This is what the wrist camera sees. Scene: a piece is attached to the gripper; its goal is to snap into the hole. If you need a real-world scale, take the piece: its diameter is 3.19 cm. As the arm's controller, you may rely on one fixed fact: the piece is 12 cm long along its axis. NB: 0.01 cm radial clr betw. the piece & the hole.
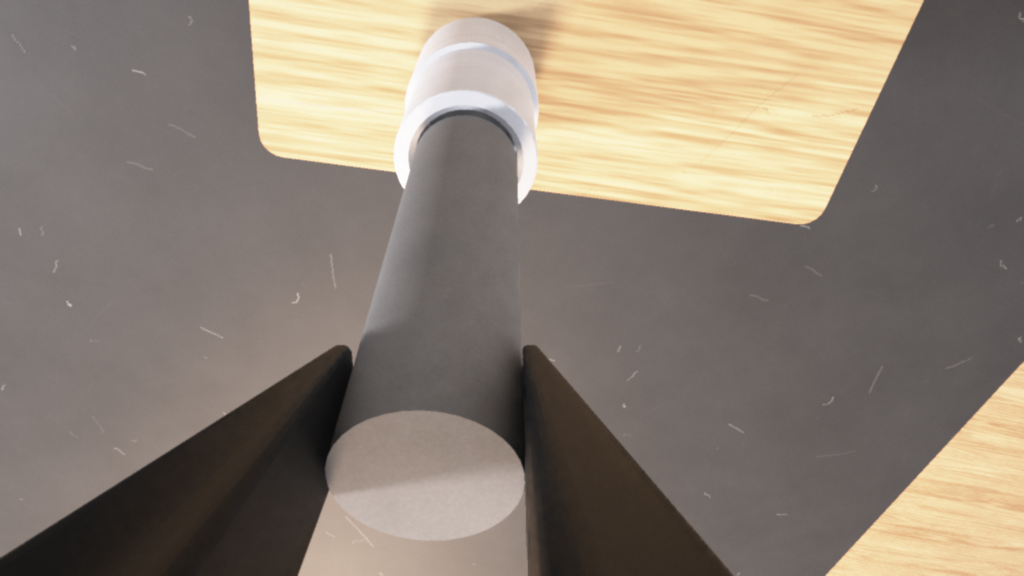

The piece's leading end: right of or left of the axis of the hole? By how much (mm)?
0.0 mm
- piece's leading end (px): (465, 165)
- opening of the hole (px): (466, 161)
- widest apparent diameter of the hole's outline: 103 px
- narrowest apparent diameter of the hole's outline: 95 px
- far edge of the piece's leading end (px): (460, 210)
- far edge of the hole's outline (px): (460, 207)
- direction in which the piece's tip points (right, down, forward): [0.00, -0.58, 0.82]
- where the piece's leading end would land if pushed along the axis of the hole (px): (466, 161)
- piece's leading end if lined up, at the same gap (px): (465, 165)
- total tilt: 0°
